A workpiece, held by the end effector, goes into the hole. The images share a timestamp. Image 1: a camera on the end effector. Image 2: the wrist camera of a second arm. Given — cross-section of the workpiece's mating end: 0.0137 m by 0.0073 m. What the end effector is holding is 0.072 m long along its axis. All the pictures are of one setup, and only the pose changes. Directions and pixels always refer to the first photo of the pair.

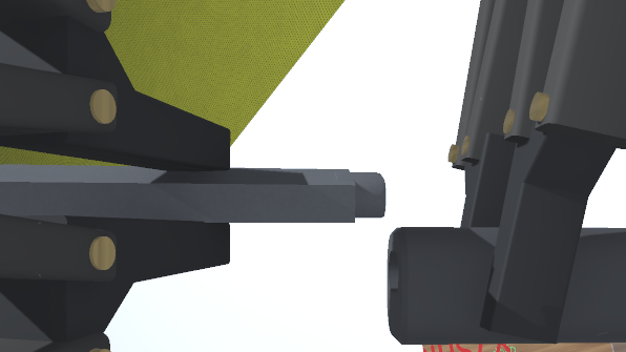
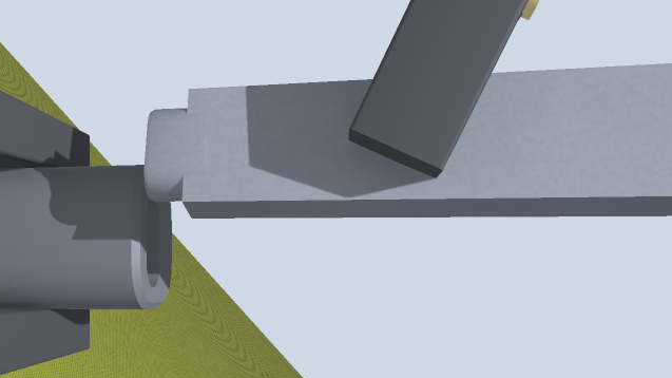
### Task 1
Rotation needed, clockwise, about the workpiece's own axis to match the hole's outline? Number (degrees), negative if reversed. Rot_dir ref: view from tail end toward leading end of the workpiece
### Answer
-14.8
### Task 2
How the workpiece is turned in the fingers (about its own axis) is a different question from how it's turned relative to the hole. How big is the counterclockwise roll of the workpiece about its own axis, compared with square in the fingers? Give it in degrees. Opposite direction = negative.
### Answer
-14.8
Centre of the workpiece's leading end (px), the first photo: [381, 194]
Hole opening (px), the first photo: [393, 271]
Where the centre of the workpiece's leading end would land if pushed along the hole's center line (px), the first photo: [401, 194]

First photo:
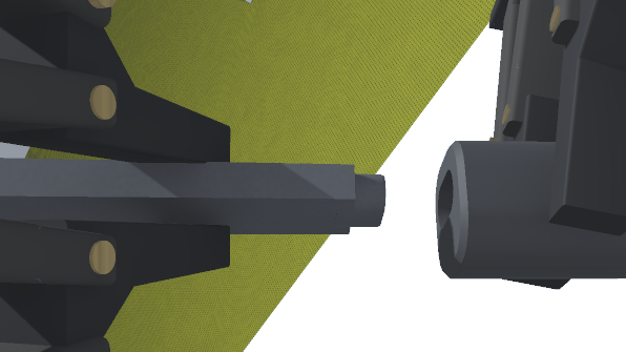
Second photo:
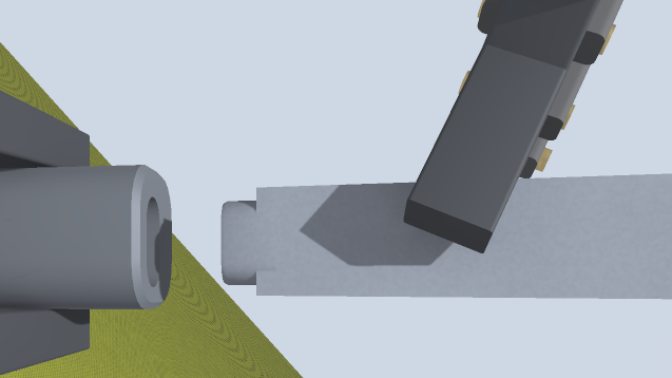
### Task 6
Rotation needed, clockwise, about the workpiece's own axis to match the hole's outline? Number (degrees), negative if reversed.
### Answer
0.0
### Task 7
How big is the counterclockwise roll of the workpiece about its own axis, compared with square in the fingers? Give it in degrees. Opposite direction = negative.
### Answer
20.6
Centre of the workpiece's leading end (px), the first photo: [381, 201]
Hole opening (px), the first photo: [445, 199]
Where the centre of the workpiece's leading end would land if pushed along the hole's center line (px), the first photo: [444, 201]

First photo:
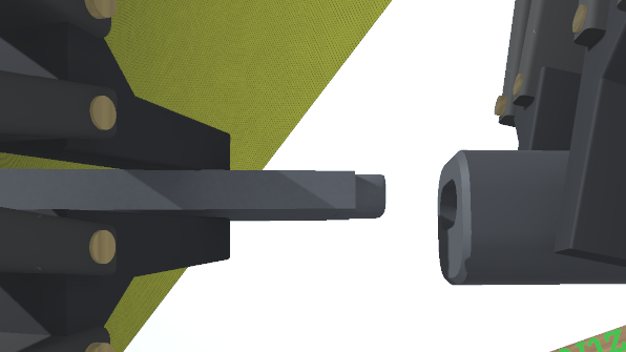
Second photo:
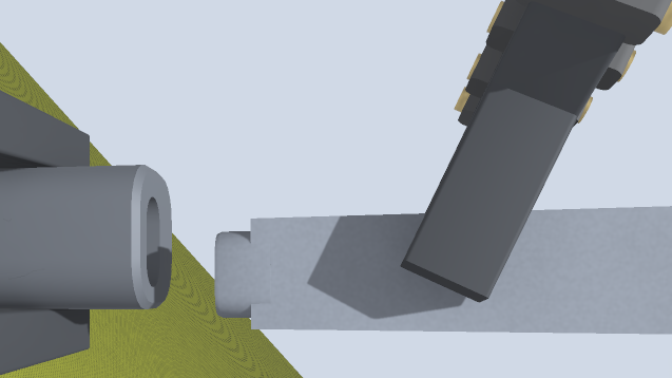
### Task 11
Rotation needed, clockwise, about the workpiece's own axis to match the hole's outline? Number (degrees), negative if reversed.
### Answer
-0.7
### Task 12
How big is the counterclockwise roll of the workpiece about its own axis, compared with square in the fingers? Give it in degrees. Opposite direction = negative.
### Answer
5.3
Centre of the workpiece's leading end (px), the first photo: [381, 196]
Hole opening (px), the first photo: [448, 205]
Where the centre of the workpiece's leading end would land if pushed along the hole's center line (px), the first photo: [441, 197]

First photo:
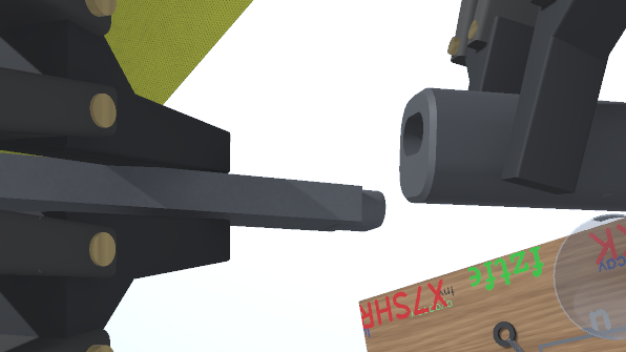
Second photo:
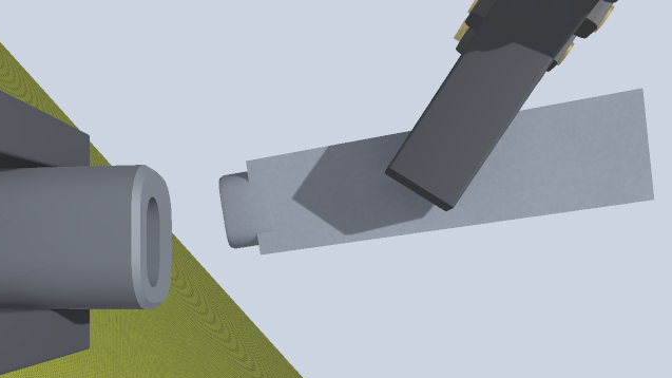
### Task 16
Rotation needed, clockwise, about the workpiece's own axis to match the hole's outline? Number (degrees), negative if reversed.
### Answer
6.9
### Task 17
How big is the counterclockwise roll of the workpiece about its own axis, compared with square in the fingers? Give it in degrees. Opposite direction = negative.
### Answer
5.9
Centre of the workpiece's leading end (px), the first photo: [373, 212]
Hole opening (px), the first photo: [412, 134]
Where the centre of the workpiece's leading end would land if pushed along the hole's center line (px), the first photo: [419, 213]

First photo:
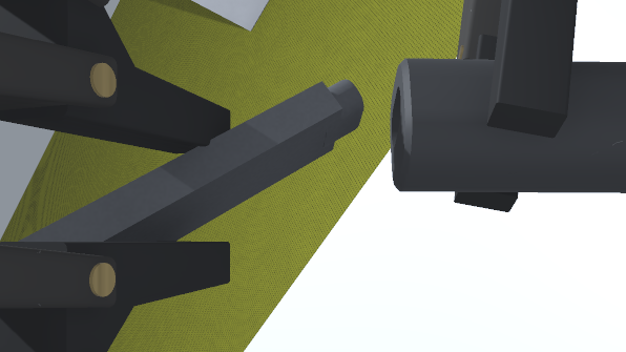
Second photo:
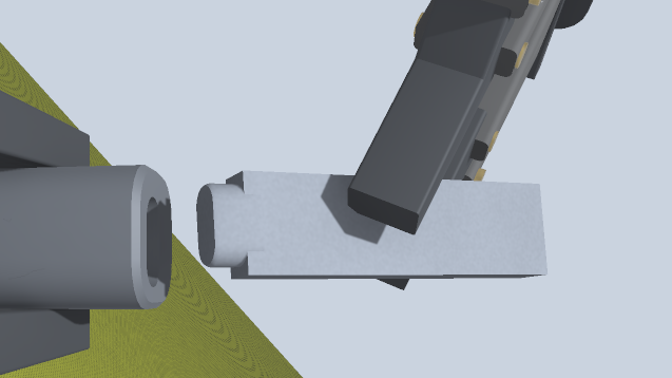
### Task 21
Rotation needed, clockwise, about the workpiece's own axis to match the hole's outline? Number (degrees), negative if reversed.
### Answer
-5.1
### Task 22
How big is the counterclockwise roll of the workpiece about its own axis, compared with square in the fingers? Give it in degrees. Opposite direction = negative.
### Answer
22.3
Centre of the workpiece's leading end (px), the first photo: [351, 104]
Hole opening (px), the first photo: [395, 117]
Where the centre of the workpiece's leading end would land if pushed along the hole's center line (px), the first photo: [397, 104]
